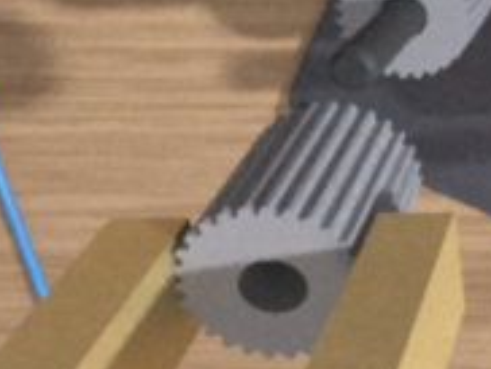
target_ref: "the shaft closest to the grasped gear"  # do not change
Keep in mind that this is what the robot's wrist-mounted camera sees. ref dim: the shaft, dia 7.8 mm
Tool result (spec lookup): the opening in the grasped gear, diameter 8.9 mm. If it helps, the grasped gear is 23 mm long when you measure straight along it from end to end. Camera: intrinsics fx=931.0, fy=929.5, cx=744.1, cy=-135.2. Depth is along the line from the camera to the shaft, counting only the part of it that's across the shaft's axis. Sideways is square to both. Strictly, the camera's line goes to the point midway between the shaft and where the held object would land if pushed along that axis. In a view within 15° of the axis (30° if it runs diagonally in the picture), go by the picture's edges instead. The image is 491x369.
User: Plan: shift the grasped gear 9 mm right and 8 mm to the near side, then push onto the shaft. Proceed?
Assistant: No. That move goes the wrong way. Swing the grasped gear's rear end 7° left and 4° to the near side, pivoting on its leading end. Shift the grasped gear 9 mm left and 8 mm to the near side. Then slide it straight on.

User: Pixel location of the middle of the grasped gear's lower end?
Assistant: (337, 171)

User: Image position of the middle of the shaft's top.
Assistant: (350, 71)

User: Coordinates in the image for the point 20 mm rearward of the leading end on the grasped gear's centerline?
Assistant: (282, 269)

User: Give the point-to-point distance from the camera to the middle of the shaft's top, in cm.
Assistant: 16.6 cm

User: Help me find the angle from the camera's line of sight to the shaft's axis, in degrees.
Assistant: 33°

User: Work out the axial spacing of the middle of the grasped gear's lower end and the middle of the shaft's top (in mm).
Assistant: 10 mm

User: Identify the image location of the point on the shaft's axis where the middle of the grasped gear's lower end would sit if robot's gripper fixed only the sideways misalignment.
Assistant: (323, 100)

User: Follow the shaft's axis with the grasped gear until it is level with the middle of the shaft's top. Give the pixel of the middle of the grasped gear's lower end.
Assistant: (363, 138)
